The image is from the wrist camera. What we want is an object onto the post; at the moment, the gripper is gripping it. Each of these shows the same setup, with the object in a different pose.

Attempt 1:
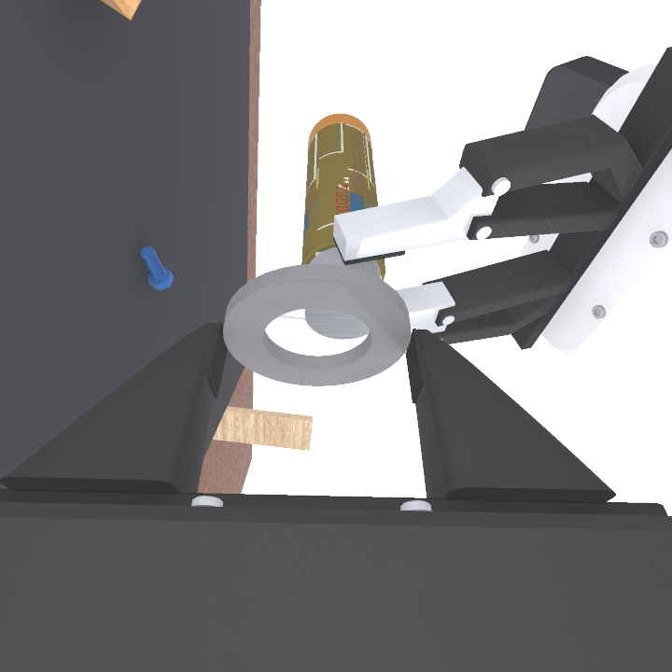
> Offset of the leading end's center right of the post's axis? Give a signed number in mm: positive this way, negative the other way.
-8
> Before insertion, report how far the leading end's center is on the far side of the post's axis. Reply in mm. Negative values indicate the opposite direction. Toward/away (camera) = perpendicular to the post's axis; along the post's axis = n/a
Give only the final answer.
-11
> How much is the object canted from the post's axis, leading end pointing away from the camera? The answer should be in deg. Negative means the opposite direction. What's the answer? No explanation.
-2
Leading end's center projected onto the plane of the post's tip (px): x=318, y=291
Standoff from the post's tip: 13 mm

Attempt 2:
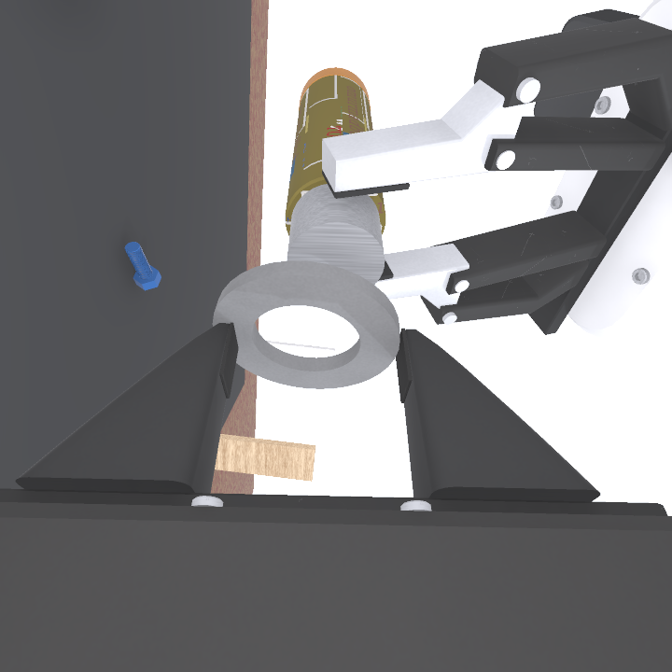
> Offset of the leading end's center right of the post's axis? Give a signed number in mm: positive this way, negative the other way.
-7
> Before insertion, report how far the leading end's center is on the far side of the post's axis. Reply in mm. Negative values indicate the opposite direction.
16
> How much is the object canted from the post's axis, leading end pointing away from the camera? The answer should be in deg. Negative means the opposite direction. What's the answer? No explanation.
-4
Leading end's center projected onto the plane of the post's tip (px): x=308, y=310
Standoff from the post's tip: 6 mm

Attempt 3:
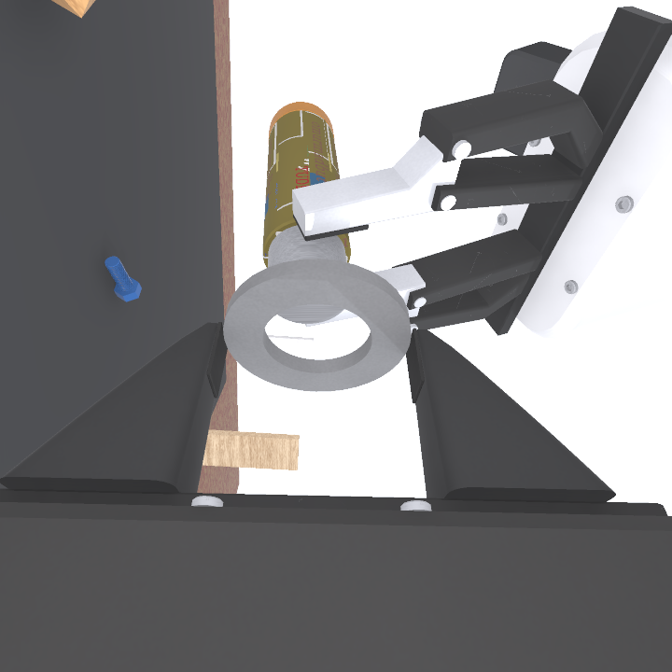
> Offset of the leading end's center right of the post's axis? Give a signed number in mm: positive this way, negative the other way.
2
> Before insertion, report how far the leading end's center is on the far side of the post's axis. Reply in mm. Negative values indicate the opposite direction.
-1
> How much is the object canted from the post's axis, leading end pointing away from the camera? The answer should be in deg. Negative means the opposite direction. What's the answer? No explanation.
0
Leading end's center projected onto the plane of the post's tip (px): x=315, y=293
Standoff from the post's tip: 13 mm

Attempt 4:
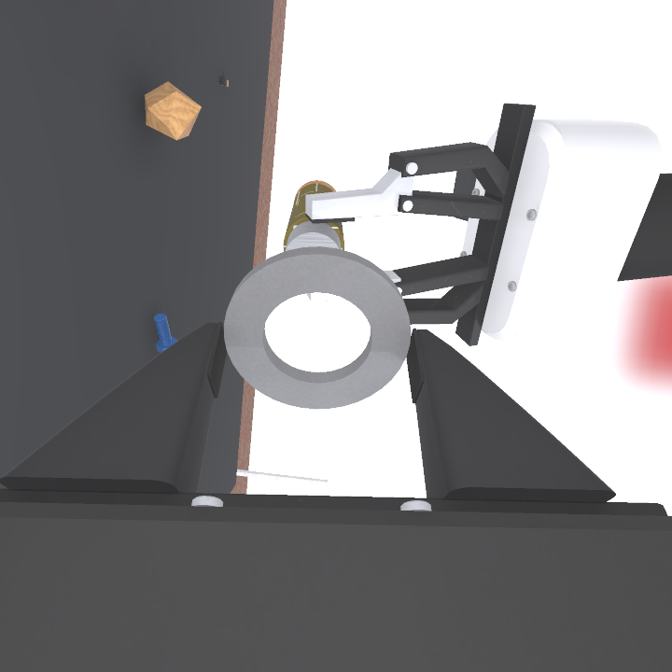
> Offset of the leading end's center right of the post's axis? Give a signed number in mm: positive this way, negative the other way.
3
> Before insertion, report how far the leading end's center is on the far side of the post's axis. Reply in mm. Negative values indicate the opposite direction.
-6
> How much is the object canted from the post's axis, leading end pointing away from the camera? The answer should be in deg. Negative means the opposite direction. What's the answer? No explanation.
-4
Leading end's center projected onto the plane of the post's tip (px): x=320, y=246
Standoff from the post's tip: 69 mm

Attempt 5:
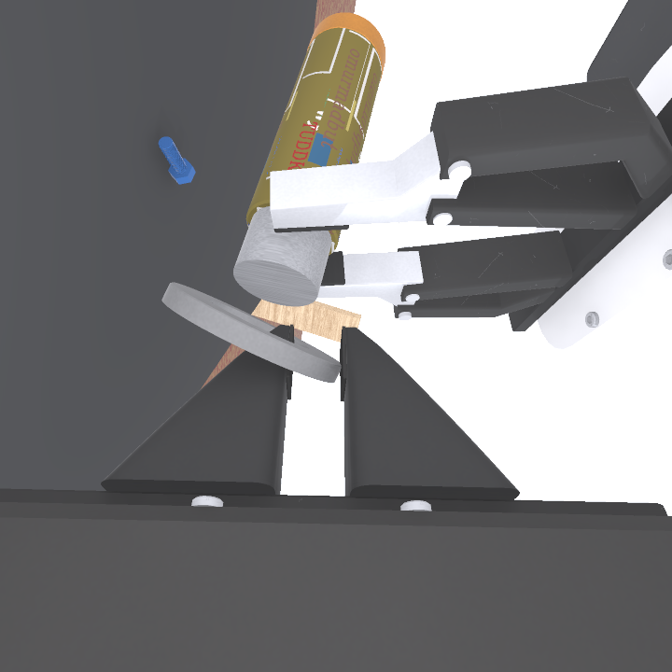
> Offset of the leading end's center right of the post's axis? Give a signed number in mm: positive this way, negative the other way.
-1
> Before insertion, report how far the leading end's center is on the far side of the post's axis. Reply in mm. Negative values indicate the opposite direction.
-3
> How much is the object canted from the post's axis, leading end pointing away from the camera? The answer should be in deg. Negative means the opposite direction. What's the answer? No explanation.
-25
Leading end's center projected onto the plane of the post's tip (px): x=274, y=280
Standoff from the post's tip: 13 mm

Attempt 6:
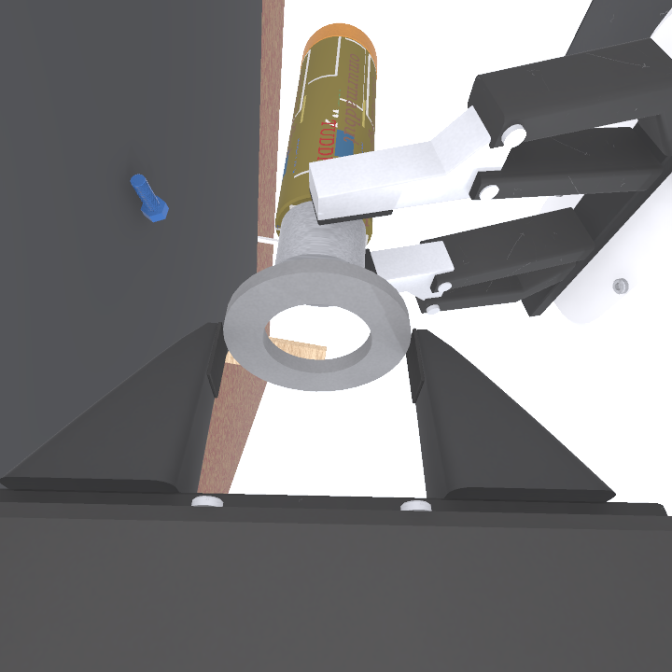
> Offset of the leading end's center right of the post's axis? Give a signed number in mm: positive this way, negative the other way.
1
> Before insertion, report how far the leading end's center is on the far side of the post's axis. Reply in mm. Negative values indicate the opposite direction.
6
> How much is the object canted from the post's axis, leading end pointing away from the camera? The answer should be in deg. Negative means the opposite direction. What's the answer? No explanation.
12
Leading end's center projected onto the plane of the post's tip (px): x=320, y=295
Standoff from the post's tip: 10 mm

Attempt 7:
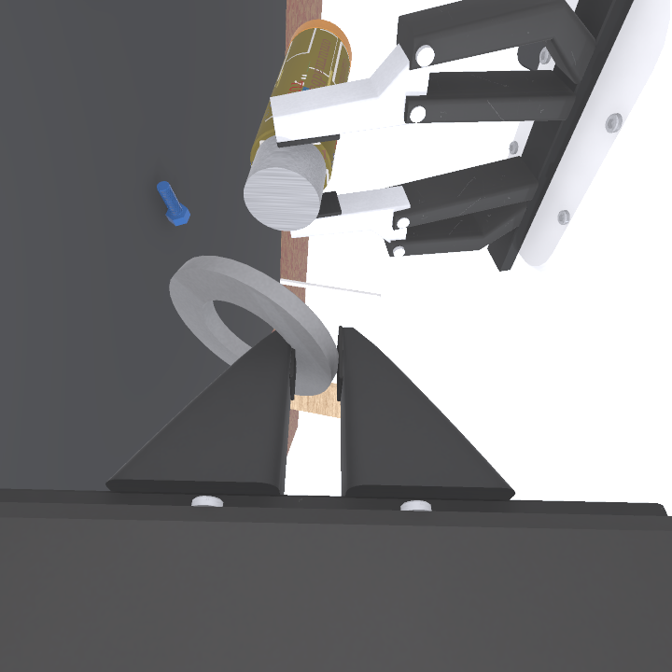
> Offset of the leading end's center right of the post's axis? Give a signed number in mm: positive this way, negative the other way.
2
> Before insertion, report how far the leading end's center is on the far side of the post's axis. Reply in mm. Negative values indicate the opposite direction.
4
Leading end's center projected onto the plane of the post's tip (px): x=286, y=213
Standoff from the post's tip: 45 mm

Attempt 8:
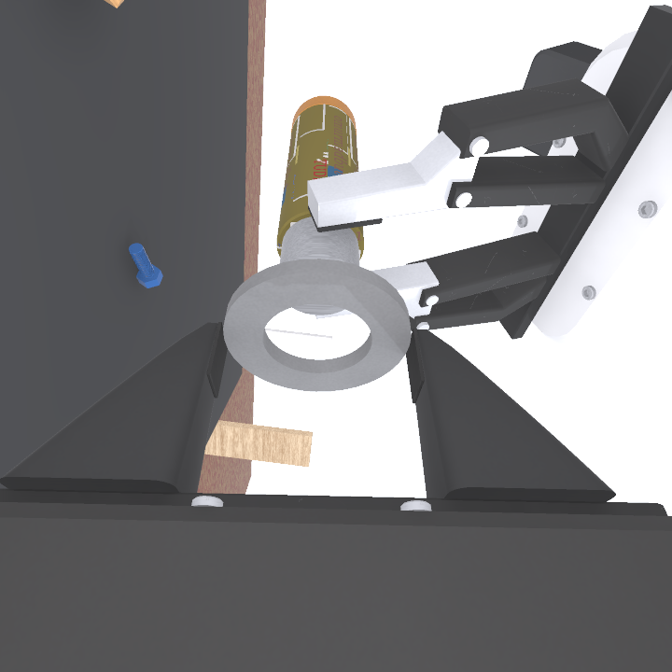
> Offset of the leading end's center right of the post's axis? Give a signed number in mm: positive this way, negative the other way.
0
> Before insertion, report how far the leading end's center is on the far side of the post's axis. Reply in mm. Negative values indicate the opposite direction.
0
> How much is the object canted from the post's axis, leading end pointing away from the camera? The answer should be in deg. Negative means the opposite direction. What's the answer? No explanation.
0
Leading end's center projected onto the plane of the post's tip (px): x=319, y=287
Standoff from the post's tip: 16 mm
